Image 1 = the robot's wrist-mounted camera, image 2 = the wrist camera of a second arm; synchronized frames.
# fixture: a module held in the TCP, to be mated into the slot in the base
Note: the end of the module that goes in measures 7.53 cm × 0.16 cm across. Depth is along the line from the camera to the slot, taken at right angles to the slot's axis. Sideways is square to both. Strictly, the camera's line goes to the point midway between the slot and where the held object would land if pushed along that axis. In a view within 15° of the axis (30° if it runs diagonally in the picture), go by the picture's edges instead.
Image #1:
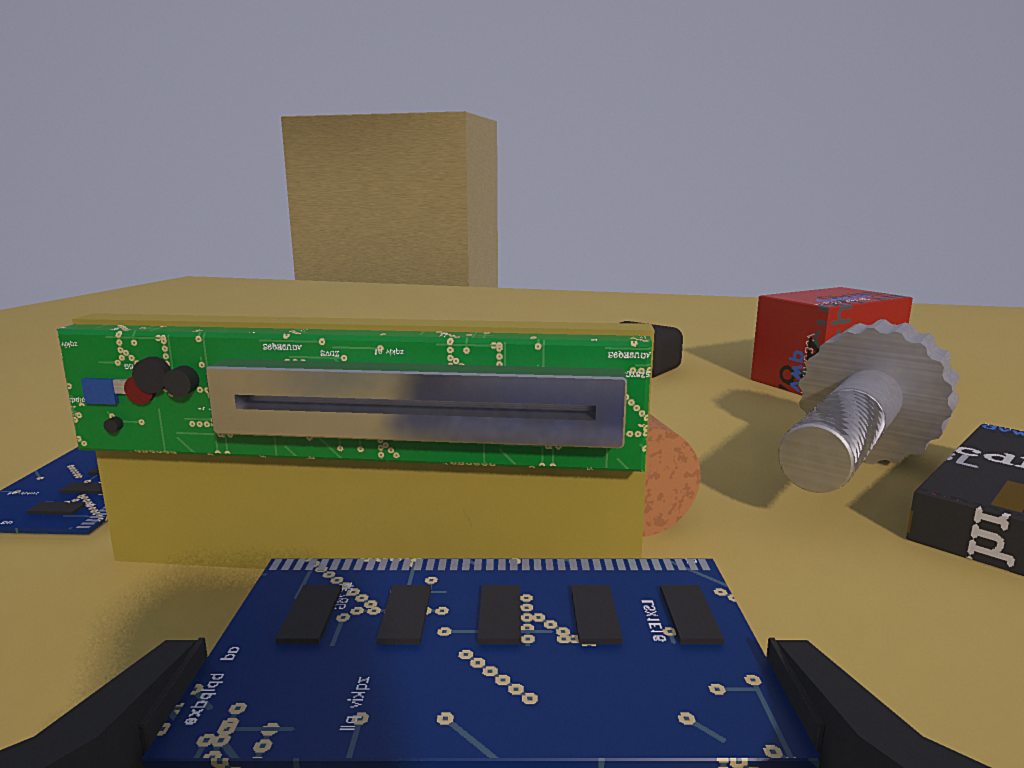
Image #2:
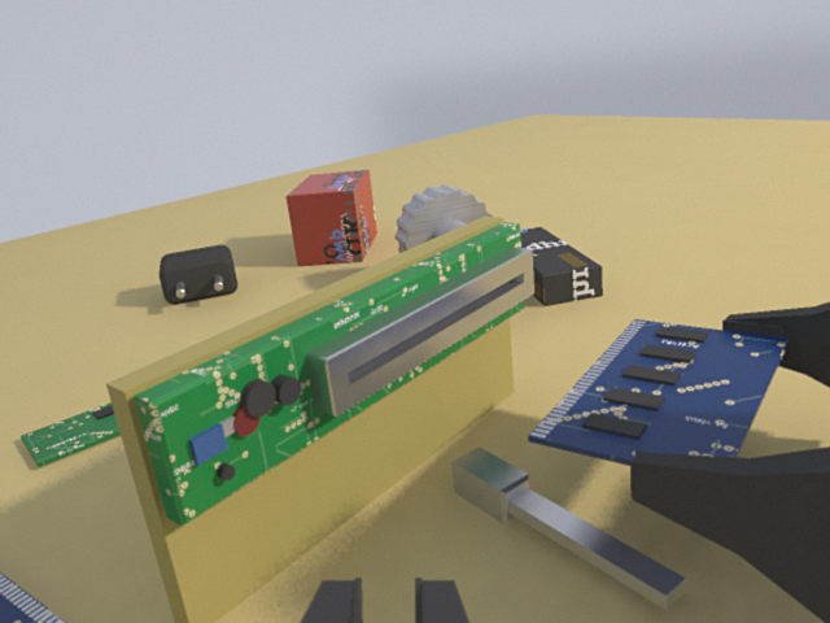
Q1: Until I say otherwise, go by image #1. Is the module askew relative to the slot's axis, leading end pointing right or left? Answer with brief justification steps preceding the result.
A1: Leading end at [492, 562]
30 mm back along its center line: [485, 681]
If it were straight, that would be at [462, 682]
The difference has a component of 20.2 px right
At about 7.66 px/mm, that's 20.2 / 7.66 = 2.6 mm
Its back end leans asin(2.6 / 30) = 5° that way, so its leading end points left
Answer: Left
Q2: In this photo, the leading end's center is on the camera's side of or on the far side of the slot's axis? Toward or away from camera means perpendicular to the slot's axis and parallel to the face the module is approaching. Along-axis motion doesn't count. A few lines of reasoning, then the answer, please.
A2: Image #1: leading end at [492, 562], slot at [410, 407]
Image #2: leading end at [588, 371], slot at [448, 321]
Let g be the gap along the axis, d the offset away from image #1's camera, and s the offset to the right in image #1
s ≈ 26.2 mm
In image #1 it looks 12.6 mm out along the axis: 0.39 g + 0.9 d - 0.21 s = 12.6
In image #2 it looks 40.4 mm out along the axis: 0.81 g + 0.04 d + 0.59 s = 40.4
Solving: g = 30.5 mm, d = 6.9 mm
Answer: Far side
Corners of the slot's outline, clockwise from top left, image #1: [234, 394], [595, 405], [595, 420], [236, 409]
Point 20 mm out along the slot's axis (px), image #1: [384, 441]
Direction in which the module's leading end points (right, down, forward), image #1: [0.00, -0.27, 0.96]
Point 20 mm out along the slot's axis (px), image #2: [510, 334]
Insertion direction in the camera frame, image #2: [-0.76, -0.16, 0.63]
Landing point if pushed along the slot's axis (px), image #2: [495, 350]
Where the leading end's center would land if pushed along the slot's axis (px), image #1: [510, 487]
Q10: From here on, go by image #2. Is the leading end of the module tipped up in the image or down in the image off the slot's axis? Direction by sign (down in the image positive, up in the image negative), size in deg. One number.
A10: 3
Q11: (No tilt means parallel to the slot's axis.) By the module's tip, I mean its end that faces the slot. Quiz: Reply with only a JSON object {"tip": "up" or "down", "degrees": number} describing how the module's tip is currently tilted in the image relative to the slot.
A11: {"tip": "down", "degrees": 3}
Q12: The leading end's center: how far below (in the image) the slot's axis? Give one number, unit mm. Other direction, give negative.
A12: 5.0
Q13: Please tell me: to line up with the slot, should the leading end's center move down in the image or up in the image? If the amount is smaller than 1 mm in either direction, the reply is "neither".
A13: Up
